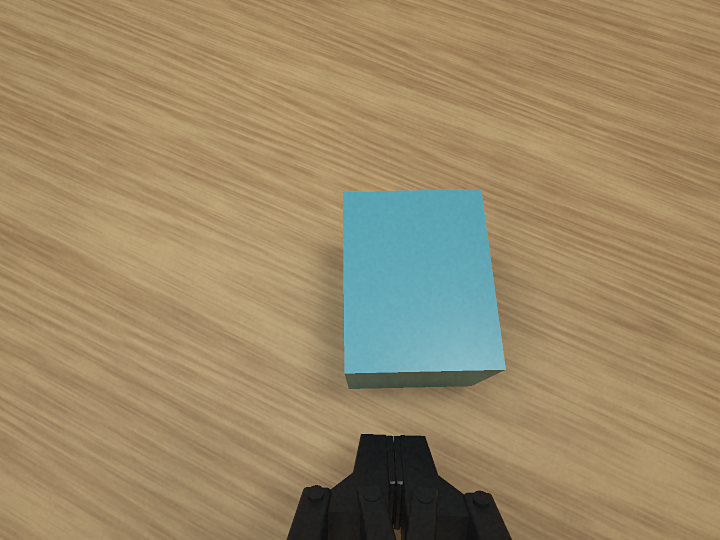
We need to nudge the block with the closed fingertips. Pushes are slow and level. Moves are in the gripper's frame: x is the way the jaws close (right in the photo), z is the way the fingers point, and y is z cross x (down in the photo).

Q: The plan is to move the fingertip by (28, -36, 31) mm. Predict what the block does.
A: It slides, and turns counterclockwise by about 20° (seen from above).

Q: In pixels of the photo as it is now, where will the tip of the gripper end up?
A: (469, 320)

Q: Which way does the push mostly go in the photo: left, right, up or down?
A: up

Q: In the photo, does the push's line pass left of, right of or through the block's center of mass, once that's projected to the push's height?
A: Right of it
